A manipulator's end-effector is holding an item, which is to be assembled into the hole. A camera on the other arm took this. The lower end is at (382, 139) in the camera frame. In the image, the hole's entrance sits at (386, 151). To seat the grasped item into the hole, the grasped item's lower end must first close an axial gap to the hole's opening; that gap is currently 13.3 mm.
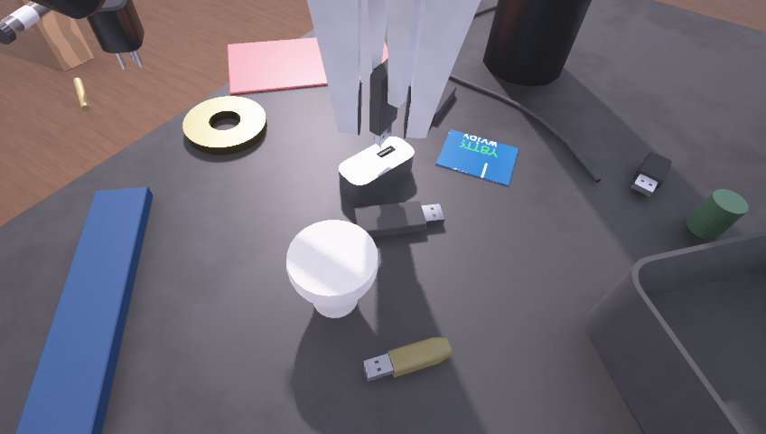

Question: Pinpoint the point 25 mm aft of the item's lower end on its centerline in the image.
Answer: (384, 108)

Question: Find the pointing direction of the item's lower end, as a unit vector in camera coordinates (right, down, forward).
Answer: [-0.03, 0.52, 0.85]

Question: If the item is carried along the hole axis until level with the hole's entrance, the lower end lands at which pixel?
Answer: (381, 155)

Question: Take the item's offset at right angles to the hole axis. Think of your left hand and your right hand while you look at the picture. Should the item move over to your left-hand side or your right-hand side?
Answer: It should move over to the right-hand side.

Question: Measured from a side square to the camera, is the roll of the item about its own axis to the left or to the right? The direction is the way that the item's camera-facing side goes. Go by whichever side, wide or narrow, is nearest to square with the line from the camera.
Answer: Left

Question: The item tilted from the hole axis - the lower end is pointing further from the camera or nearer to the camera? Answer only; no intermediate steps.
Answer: Further

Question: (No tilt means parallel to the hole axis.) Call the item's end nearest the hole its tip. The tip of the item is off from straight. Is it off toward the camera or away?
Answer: away

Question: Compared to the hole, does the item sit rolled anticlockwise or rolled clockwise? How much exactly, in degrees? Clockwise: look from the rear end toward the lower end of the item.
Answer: Anticlockwise, 14 degrees

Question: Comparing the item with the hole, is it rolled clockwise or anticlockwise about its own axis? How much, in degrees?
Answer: Anticlockwise, 14 degrees

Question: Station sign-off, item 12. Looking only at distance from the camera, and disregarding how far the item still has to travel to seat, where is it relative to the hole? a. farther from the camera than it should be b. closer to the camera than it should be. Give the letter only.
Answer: b

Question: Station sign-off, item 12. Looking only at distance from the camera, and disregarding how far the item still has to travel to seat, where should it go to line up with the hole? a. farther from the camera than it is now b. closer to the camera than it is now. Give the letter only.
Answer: a
